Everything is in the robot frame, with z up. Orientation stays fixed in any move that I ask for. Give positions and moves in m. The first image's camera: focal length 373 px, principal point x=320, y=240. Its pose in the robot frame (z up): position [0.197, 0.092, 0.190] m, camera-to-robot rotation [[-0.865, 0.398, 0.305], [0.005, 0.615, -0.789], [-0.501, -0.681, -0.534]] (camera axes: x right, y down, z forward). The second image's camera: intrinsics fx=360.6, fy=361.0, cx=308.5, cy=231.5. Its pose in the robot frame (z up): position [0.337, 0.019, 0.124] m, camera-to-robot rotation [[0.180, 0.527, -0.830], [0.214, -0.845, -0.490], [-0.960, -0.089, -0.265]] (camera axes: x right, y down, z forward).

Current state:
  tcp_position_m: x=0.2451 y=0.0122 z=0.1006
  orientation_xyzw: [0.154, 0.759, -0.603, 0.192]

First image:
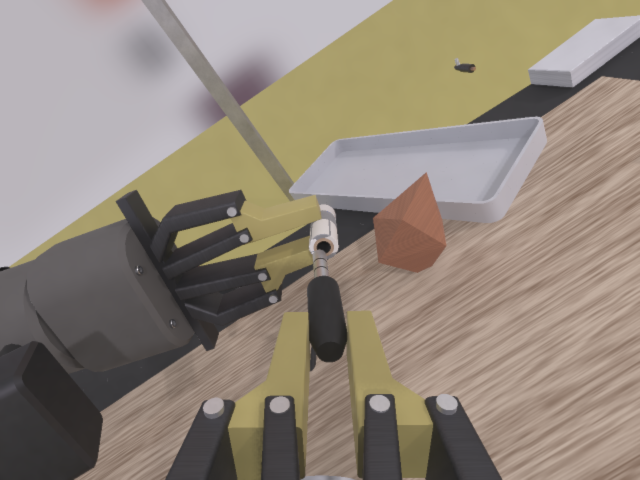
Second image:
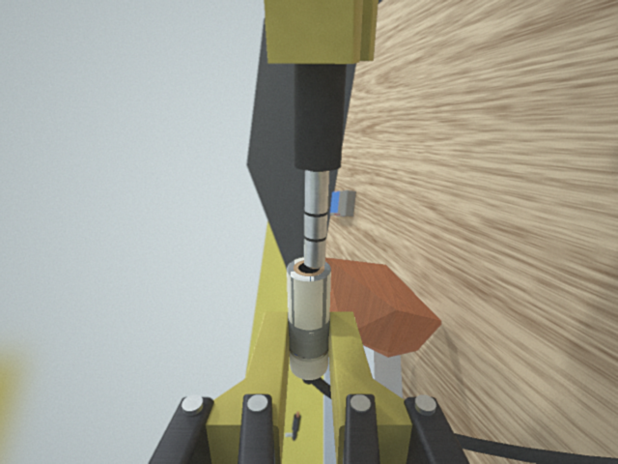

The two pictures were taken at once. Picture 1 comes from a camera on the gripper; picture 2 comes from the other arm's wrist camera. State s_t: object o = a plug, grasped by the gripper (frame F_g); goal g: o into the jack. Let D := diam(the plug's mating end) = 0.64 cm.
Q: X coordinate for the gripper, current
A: 0.2451 m
